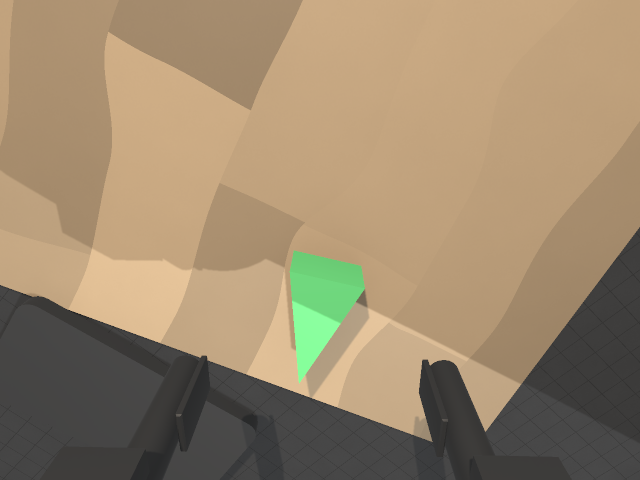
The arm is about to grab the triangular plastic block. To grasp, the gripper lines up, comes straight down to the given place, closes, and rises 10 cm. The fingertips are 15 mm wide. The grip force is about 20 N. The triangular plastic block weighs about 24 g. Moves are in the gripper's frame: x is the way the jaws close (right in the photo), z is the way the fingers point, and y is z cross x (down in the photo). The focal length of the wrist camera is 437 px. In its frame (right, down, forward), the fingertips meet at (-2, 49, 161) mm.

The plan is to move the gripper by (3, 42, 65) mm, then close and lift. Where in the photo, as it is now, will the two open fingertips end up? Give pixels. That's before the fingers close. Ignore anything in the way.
(251, 359) and (395, 361)

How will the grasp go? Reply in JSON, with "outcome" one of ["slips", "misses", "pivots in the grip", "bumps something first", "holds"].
{"outcome": "holds"}

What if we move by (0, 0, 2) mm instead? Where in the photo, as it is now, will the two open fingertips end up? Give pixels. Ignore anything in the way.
(210, 367) and (419, 370)

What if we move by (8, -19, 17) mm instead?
(237, 302) and (437, 306)

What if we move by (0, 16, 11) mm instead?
(219, 385) and (411, 389)

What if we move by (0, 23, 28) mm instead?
(229, 373) and (403, 376)

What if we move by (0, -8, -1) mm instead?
(206, 354) and (422, 358)

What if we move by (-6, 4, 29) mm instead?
(213, 335) and (393, 338)

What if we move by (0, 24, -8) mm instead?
(208, 438) and (418, 443)
